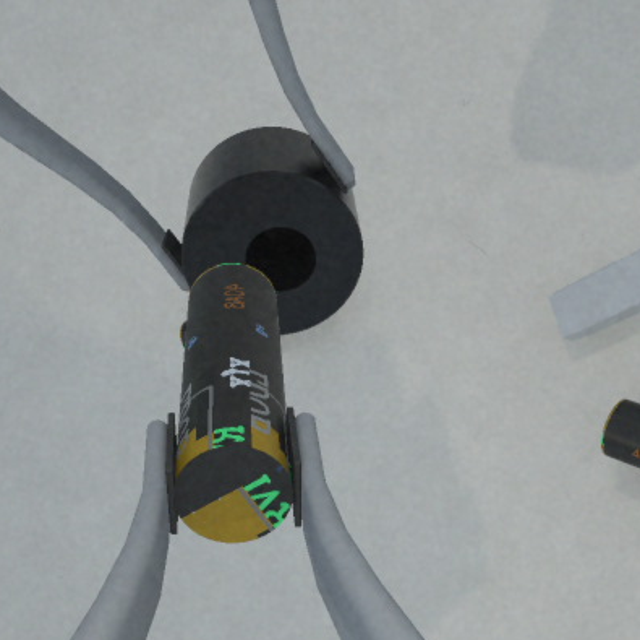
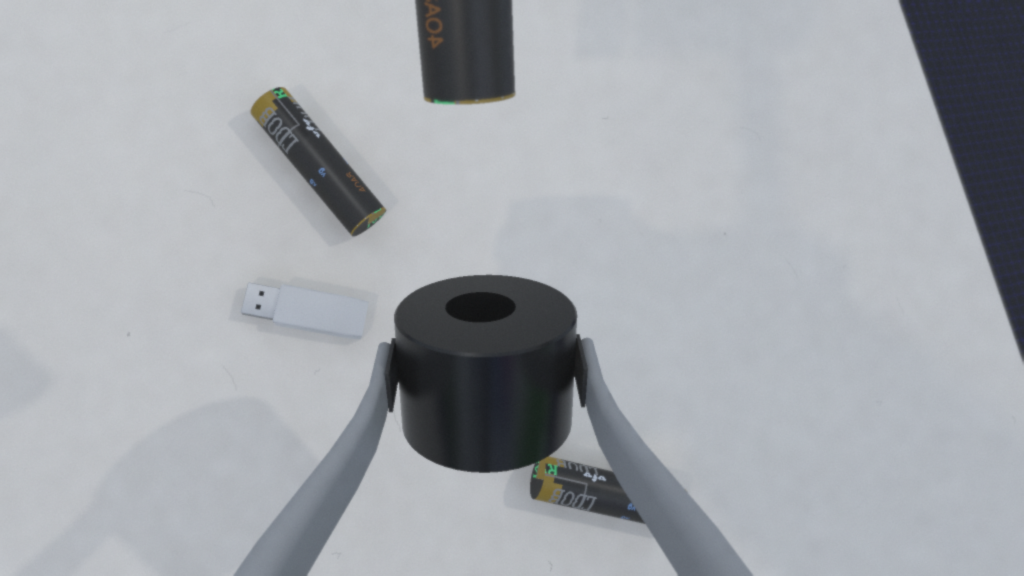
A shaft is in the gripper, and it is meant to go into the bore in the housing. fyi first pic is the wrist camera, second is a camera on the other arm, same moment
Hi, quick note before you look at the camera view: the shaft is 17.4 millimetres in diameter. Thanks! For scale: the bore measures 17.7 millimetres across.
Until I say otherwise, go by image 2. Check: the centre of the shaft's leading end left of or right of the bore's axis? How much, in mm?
left, 2 mm
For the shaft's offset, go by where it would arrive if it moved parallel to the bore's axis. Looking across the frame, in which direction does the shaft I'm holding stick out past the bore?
To the left.
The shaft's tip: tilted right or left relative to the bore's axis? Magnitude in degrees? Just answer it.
right, 2°
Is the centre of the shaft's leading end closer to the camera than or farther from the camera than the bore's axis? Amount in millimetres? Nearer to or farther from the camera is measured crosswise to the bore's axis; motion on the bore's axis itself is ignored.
closer, 20 mm
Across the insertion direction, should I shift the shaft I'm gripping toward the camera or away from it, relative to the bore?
I should shift it away from the camera.
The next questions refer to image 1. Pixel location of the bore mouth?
(280, 259)
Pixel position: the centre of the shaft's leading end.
(232, 303)
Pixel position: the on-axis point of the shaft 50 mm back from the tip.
(233, 446)
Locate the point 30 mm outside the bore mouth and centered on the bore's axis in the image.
(282, 318)
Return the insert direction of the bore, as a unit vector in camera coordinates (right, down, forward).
[-0.03, -0.49, 0.87]
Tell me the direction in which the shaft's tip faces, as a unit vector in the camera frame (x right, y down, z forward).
[-0.05, -0.46, 0.89]
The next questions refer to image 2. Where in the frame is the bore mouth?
(480, 306)
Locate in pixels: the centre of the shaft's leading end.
(469, 96)
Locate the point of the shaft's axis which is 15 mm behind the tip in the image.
(464, 11)
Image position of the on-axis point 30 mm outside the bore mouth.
(478, 189)
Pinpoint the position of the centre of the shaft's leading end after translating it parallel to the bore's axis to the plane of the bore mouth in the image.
(474, 344)
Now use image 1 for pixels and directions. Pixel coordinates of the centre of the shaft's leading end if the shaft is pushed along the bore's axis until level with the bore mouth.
(238, 196)
